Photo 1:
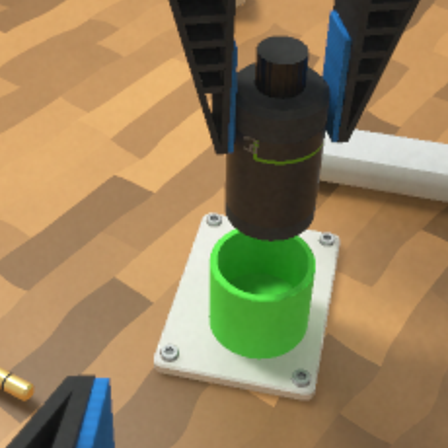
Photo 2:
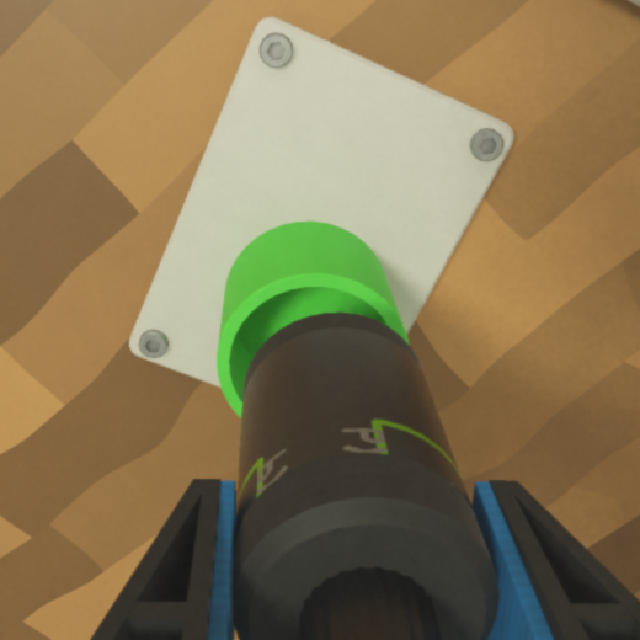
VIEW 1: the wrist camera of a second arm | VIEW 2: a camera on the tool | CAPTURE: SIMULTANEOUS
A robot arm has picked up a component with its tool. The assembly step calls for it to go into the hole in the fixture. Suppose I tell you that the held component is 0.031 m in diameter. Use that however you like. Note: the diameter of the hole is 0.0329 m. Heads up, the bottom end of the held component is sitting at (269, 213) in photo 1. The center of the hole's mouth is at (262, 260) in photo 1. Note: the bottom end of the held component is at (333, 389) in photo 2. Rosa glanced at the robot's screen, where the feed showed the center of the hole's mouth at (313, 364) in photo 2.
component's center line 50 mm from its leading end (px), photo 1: (279, 94)
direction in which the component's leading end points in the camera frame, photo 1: [-0.04, 0.73, 0.68]
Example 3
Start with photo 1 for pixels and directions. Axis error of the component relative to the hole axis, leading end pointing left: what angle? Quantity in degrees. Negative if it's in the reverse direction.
0
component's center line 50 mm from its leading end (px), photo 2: (363, 596)
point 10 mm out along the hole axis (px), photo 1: (264, 240)
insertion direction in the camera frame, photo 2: [0.00, -0.40, 0.92]
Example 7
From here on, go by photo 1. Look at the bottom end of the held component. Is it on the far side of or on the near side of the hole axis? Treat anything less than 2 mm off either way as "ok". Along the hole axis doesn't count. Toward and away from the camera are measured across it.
far side
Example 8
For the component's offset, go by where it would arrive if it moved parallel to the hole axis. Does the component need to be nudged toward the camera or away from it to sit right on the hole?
Toward it
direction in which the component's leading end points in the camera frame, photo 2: [0.00, -0.40, 0.92]
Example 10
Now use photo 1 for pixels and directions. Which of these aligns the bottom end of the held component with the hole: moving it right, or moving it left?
left
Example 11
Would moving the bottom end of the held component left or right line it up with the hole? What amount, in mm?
left, 1 mm
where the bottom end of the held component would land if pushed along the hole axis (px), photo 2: (326, 342)
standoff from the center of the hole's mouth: 18 mm
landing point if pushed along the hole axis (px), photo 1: (266, 250)
